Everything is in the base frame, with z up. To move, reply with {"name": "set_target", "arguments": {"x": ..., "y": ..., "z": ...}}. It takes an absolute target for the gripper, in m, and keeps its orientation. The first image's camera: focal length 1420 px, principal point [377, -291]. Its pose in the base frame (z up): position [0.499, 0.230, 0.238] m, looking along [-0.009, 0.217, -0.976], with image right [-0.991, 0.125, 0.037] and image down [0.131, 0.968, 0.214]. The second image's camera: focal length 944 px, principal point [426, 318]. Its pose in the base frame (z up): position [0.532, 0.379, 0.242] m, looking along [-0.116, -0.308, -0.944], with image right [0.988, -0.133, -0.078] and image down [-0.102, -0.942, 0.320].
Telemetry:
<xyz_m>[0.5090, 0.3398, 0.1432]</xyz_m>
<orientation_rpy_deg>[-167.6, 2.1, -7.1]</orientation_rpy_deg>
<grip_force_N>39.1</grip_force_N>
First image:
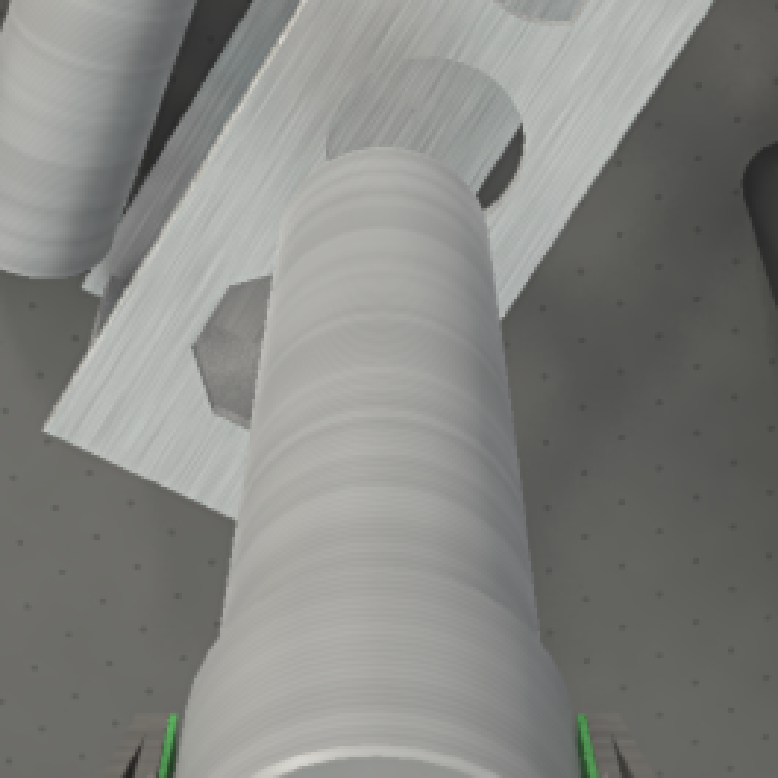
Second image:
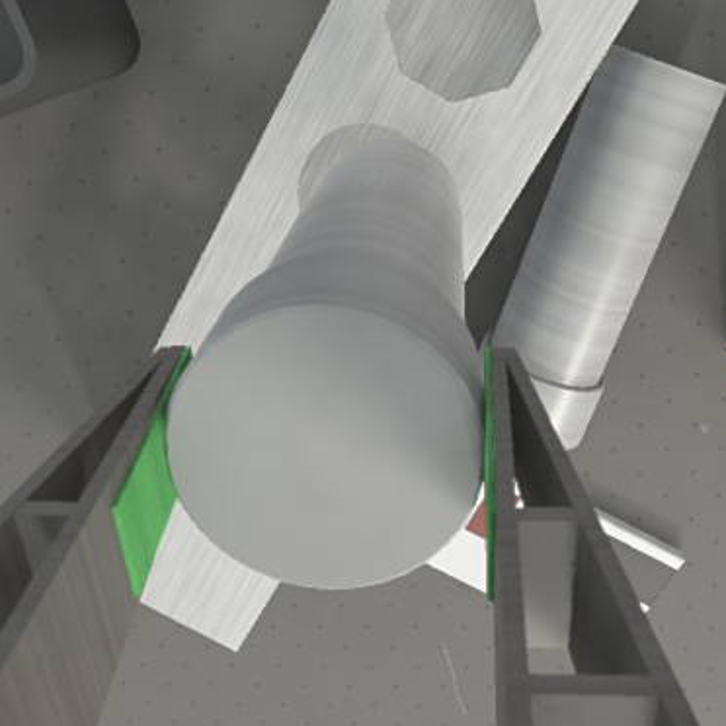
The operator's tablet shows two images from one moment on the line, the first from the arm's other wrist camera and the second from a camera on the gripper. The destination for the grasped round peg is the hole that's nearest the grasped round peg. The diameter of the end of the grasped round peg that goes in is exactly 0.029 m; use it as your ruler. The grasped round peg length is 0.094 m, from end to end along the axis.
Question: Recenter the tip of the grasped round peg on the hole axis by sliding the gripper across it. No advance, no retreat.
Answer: {"name": "set_target", "arguments": {"x": 0.5015, "y": 0.3397, "z": 0.1432}}

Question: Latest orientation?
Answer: [-167.6, 2.1, -7.1]

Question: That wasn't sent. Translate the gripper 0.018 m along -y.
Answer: {"name": "set_target", "arguments": {"x": 0.5090, "y": 0.3218, "z": 0.1432}}
